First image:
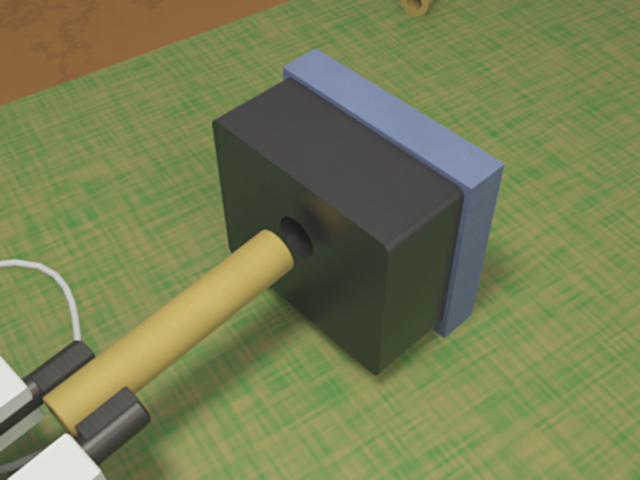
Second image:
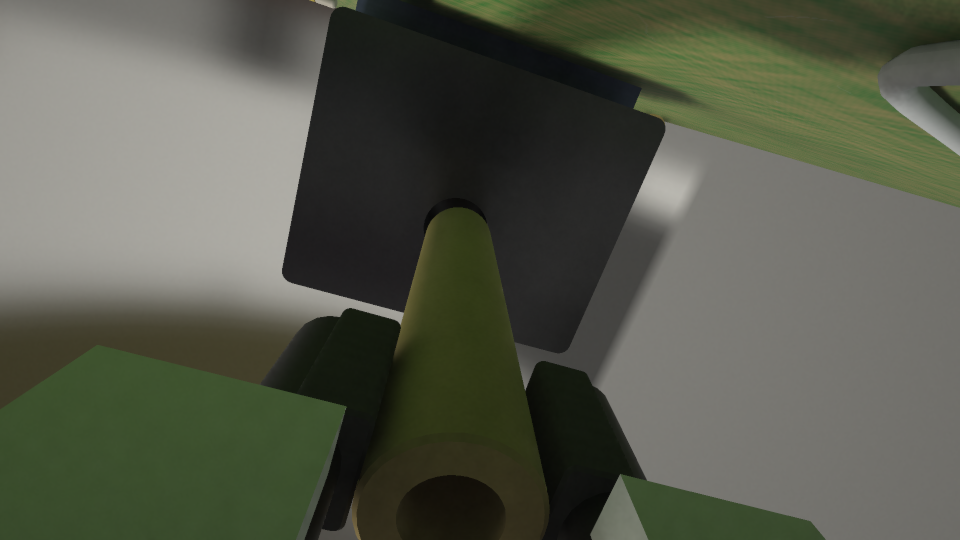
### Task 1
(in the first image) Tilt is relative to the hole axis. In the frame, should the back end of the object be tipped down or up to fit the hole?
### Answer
up

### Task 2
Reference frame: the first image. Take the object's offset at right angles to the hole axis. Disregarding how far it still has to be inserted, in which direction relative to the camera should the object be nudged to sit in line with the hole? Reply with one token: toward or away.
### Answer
toward

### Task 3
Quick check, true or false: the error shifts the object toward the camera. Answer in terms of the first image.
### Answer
False

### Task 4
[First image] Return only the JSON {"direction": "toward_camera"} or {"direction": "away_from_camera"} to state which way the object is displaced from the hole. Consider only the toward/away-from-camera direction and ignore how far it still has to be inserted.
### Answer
{"direction": "away_from_camera"}

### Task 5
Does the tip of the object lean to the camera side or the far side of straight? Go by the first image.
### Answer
It leans to the camera side, by 2°.

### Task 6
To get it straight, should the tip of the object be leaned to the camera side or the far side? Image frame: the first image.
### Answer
Lean it 2° to the far side.
